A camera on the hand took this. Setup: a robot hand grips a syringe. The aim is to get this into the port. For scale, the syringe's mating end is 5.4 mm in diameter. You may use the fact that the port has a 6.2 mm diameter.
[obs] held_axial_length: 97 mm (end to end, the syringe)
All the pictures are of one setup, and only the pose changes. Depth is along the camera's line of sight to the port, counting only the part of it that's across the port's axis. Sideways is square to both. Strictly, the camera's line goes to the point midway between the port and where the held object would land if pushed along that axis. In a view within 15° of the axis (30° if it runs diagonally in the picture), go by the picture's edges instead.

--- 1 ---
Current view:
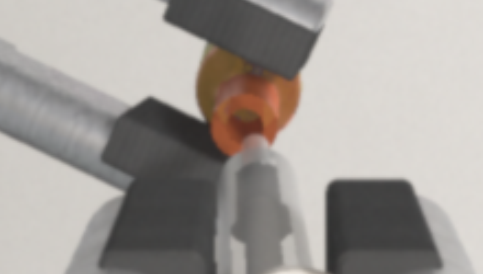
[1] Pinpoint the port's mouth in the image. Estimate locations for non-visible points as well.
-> [244, 126]

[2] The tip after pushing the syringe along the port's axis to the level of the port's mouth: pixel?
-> [255, 133]

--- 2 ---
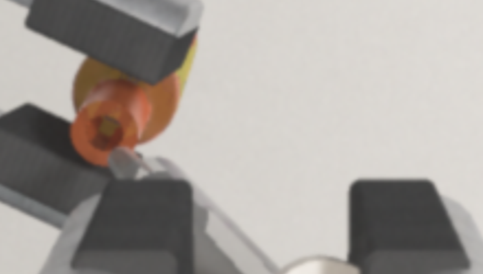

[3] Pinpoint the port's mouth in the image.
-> [104, 133]

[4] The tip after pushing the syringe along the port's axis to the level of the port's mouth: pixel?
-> [129, 141]

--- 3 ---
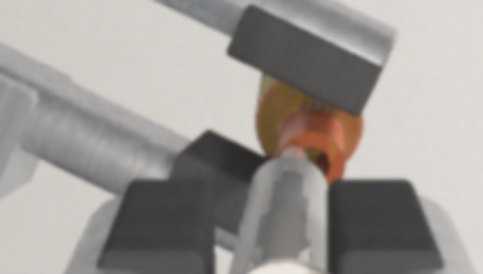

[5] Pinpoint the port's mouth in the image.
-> [311, 165]

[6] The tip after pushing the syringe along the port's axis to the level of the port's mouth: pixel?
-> [293, 156]

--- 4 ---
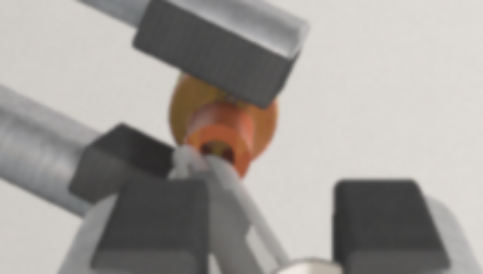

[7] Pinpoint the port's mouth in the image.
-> [215, 158]

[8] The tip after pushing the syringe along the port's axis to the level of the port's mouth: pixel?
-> [186, 155]

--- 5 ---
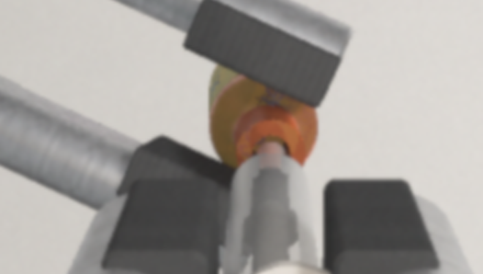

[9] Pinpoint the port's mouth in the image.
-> [271, 154]

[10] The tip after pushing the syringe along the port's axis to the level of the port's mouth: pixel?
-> [270, 154]

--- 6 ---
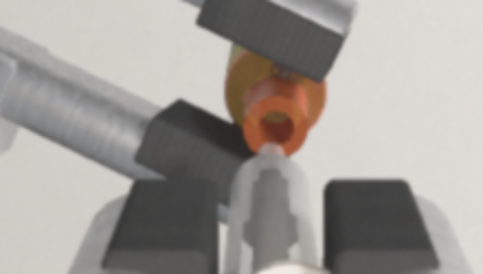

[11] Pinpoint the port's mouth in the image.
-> [276, 127]

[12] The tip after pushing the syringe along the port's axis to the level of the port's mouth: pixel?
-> [270, 133]

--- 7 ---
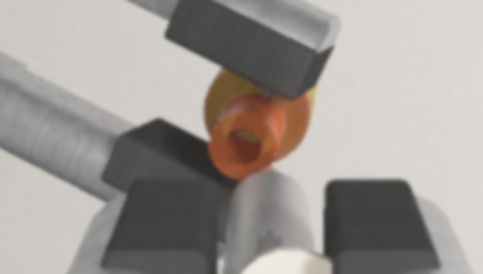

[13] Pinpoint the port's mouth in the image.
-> [242, 146]

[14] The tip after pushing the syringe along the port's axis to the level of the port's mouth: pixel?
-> [271, 172]

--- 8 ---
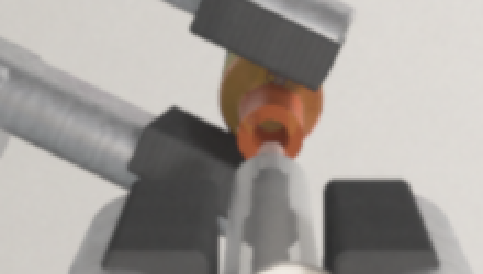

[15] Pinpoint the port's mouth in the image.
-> [270, 137]

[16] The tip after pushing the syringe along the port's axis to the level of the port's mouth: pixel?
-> [270, 137]
